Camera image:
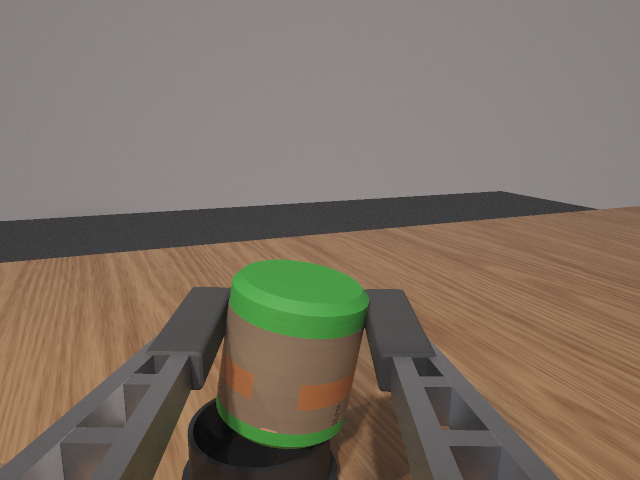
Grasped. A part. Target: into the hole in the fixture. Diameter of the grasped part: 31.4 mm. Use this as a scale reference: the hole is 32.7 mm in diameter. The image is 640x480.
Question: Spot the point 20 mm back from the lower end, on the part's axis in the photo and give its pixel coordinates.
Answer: (293, 337)

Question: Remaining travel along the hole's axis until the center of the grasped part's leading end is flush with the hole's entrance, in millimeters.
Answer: 4.7 mm

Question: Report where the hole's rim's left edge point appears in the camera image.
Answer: (193, 426)

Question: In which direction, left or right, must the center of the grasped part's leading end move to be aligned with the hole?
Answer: left

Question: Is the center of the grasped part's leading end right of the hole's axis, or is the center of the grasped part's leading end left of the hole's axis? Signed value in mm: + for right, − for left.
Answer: 5.0

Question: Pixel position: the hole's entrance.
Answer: (260, 423)

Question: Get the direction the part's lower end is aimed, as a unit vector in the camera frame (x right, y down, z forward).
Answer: [-0.17, 0.96, 0.24]

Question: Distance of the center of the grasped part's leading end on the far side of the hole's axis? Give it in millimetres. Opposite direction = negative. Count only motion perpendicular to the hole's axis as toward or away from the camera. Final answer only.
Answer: -2.5

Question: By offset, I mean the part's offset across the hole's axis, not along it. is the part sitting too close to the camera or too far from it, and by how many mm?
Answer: too close to the camera, 2.5 mm

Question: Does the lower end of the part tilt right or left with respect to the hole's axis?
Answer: left

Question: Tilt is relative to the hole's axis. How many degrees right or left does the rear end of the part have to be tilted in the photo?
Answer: 9° left.

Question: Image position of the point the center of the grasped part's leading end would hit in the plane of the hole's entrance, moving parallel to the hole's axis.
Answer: (280, 428)

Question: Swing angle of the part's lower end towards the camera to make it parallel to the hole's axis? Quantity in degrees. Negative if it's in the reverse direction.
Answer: 1

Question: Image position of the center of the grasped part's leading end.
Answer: (280, 411)
